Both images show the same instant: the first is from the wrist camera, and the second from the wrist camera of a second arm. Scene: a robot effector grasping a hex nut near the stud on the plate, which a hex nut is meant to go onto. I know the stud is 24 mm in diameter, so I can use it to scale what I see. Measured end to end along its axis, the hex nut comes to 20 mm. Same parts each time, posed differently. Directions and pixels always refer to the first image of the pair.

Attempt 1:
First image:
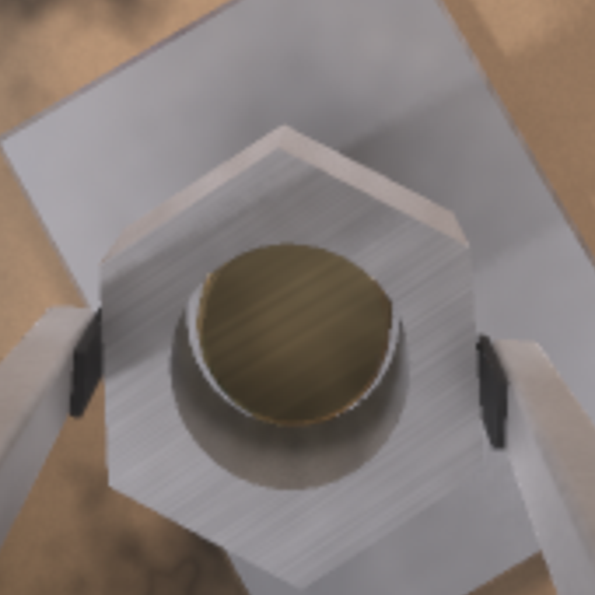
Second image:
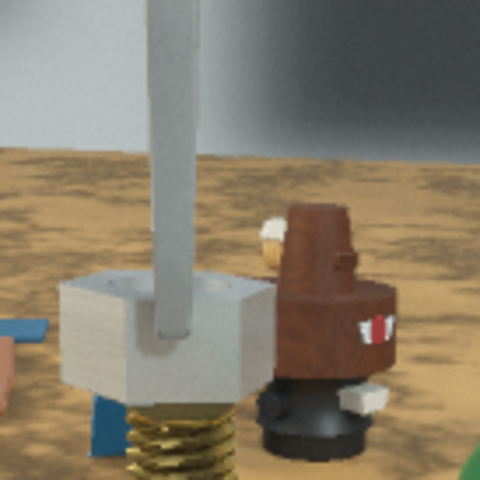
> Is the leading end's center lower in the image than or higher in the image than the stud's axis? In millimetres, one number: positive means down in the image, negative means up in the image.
-2.3

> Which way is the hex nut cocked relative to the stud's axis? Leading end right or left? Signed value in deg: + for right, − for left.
-1

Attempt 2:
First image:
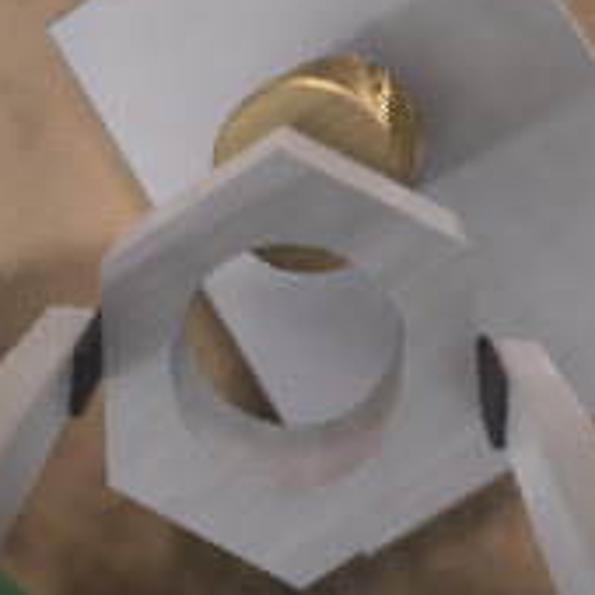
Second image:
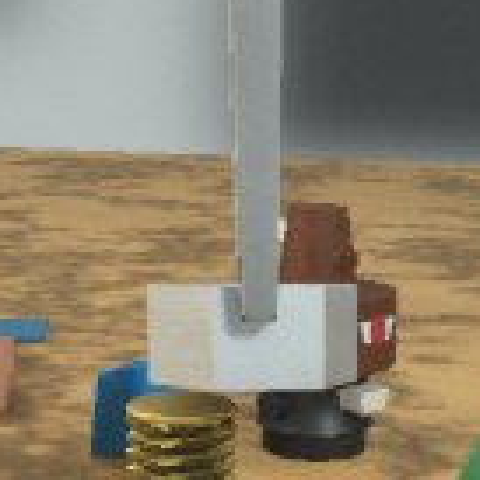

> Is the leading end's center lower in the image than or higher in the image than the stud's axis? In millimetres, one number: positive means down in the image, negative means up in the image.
15.5

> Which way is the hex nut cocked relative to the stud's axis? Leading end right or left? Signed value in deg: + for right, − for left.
-8

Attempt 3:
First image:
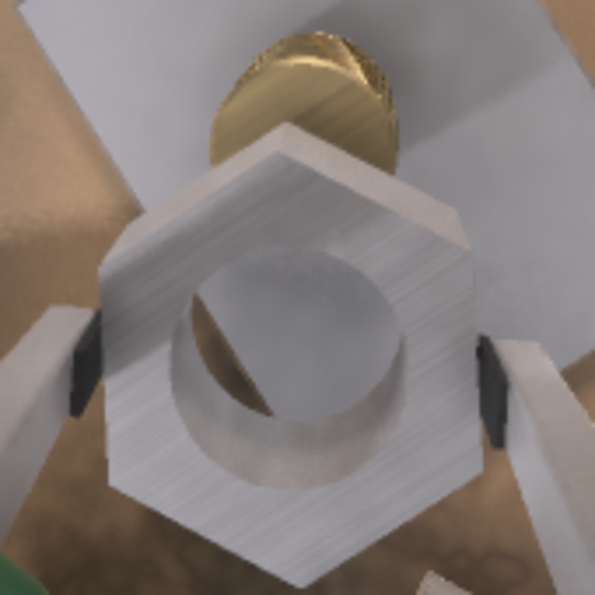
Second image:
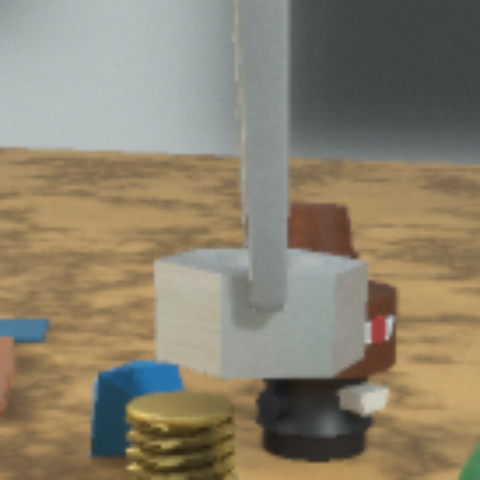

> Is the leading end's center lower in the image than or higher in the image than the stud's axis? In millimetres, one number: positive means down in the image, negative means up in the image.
17.0

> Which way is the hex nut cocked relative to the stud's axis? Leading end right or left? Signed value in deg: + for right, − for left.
-1

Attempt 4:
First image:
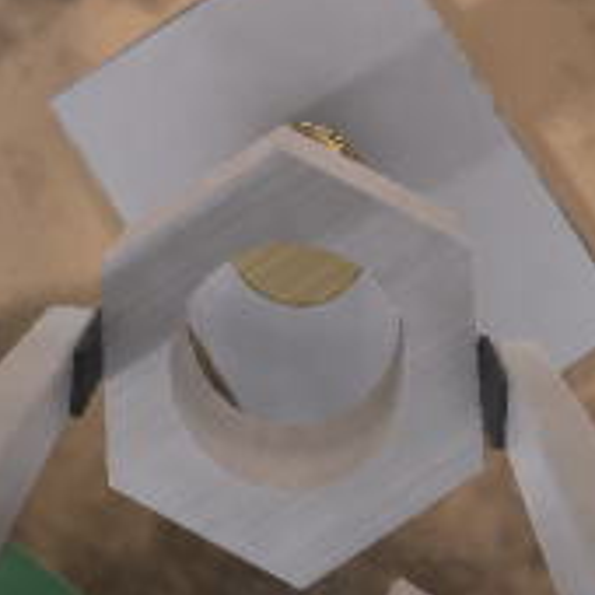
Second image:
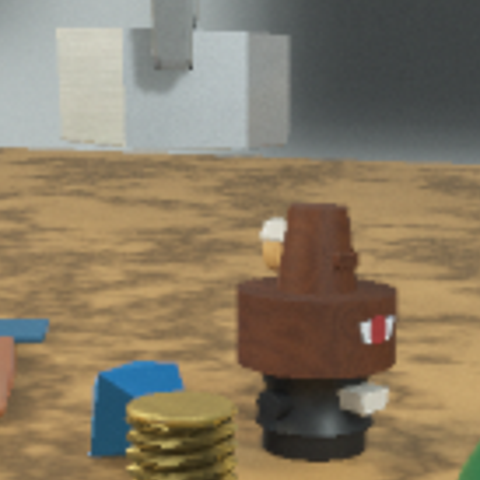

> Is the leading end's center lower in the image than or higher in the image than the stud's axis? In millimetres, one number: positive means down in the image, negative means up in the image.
0.0

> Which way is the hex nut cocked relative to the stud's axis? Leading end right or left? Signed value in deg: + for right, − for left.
0

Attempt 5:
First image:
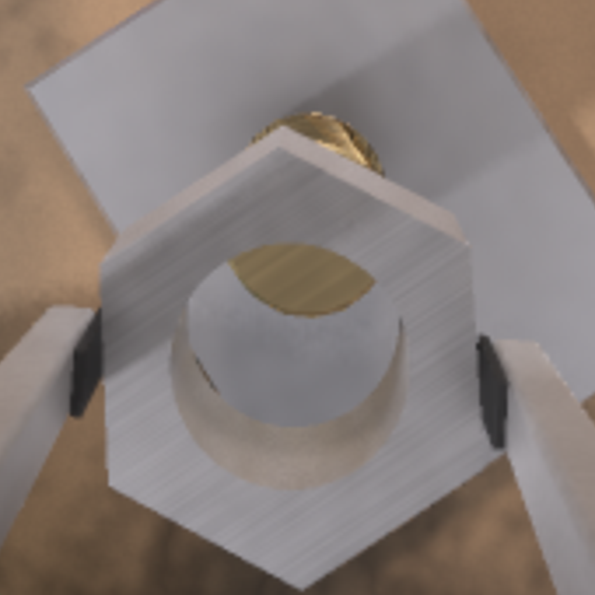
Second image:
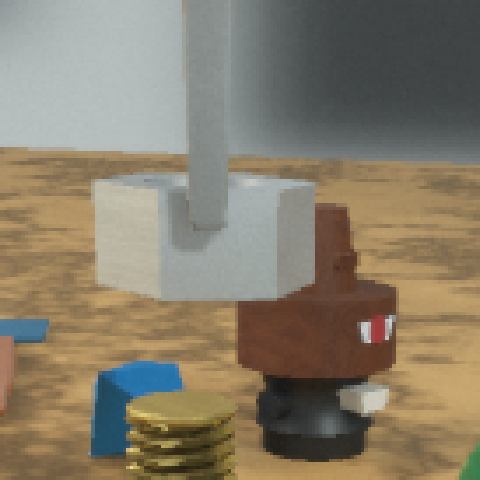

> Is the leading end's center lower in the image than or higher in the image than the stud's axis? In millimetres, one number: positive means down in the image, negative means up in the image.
5.6

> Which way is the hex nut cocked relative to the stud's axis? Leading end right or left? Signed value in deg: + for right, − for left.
0

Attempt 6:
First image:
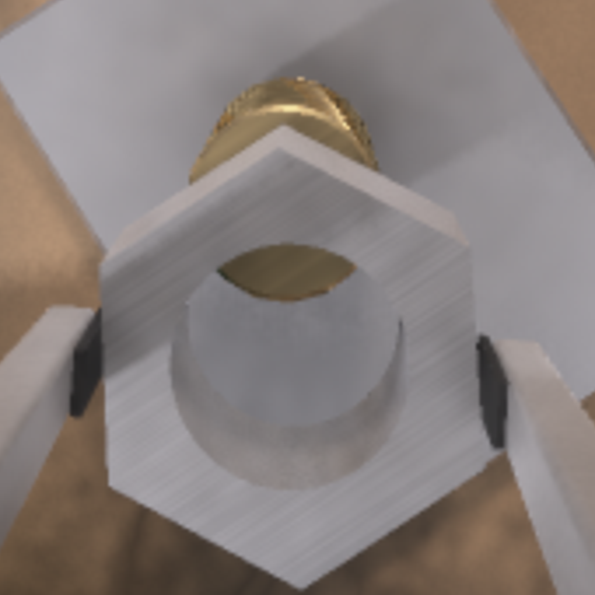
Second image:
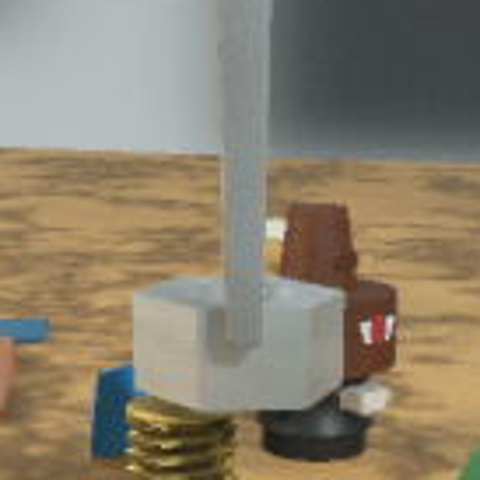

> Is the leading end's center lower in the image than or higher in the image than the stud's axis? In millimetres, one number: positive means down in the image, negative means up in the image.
12.5

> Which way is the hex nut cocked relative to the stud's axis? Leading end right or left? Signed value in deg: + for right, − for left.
0
